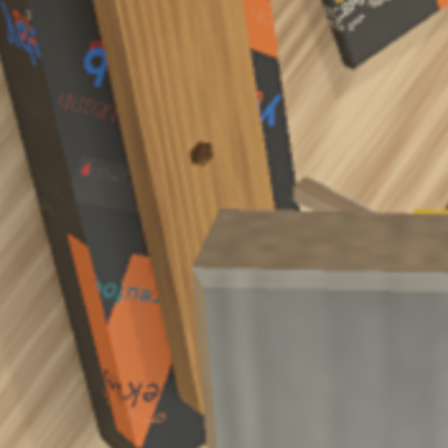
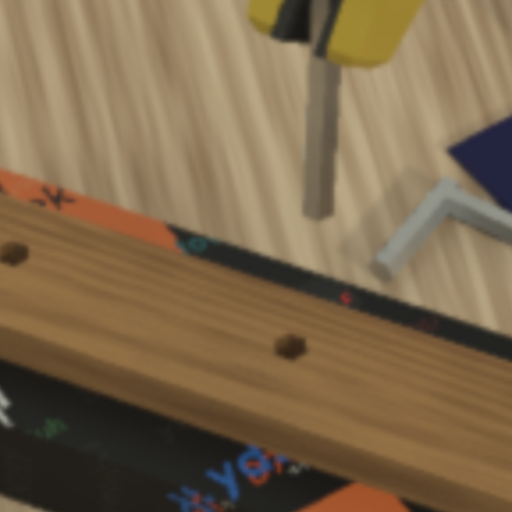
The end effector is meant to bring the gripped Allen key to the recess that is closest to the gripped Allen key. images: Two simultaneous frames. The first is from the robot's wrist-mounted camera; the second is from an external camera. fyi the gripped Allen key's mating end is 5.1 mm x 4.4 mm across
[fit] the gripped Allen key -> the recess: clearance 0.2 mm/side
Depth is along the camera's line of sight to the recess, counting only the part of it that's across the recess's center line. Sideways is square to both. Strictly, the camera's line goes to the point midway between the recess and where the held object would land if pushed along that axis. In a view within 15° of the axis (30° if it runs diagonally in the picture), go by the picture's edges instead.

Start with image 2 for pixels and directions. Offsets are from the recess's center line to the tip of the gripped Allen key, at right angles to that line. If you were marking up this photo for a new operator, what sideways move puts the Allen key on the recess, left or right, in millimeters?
Left, 3 mm
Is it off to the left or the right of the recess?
right
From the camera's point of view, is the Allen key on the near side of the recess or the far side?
The near side.
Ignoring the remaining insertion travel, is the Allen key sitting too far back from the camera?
No.
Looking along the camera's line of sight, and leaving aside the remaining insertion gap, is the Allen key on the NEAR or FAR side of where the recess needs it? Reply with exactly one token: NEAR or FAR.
NEAR
